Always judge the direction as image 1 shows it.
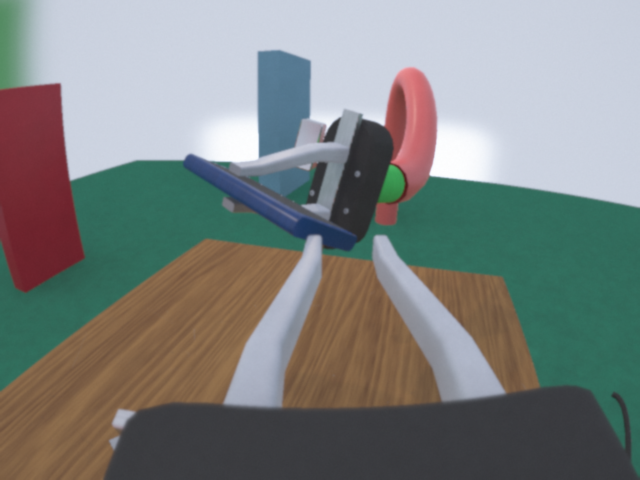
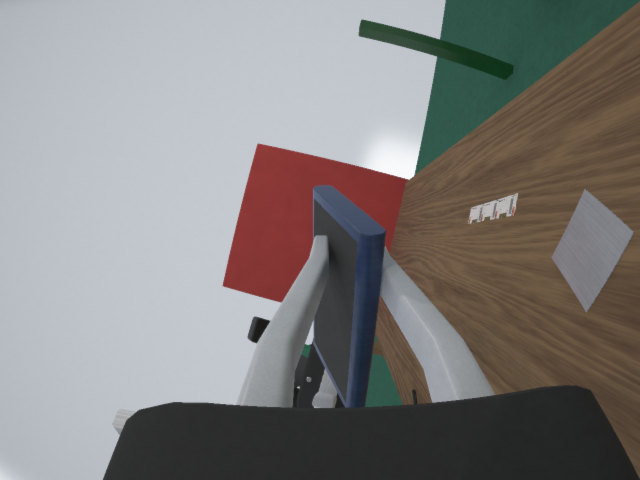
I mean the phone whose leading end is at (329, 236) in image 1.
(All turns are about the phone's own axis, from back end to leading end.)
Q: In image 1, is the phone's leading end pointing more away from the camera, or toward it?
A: toward

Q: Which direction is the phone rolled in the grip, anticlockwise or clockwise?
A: clockwise

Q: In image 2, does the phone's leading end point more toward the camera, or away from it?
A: away

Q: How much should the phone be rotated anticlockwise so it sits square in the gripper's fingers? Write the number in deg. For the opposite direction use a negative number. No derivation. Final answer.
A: 19
